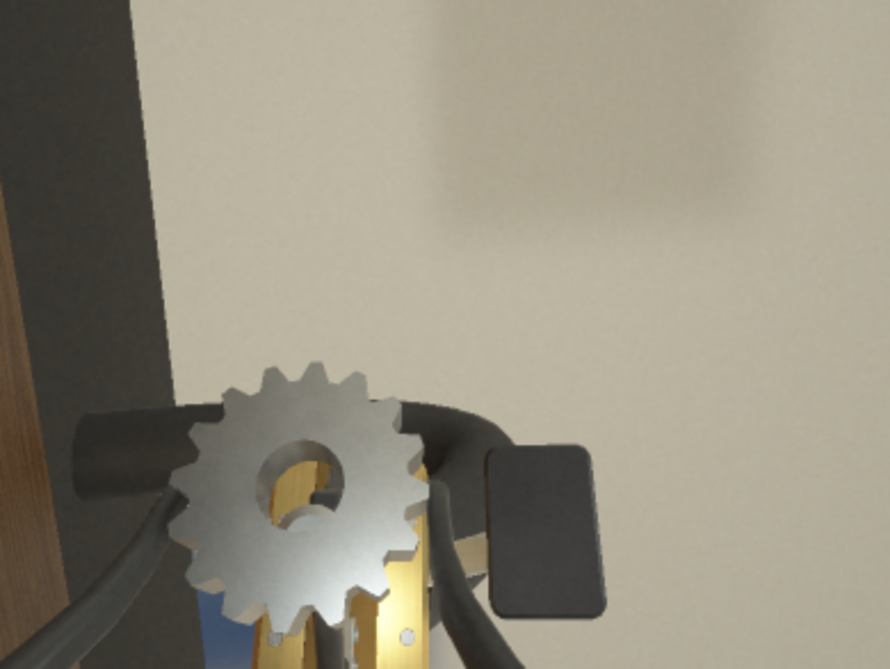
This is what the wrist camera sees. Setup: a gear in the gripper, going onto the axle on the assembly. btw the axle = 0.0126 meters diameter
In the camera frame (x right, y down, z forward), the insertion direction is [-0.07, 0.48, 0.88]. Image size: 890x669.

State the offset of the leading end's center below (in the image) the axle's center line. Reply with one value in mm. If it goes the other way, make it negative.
-6
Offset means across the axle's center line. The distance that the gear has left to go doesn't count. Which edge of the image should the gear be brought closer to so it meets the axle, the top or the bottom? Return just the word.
bottom
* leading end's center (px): [309, 501]
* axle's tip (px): [308, 541]
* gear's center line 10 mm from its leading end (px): [303, 489]
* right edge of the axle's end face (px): [334, 542]
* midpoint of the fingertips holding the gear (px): [309, 491]
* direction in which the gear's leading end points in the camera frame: [-0.04, 0.52, 0.85]
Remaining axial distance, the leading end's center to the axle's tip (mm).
Unclear from nearly end-on: about 0 to 8 mm. A look from the side would help.
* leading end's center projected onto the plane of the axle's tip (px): [311, 504]
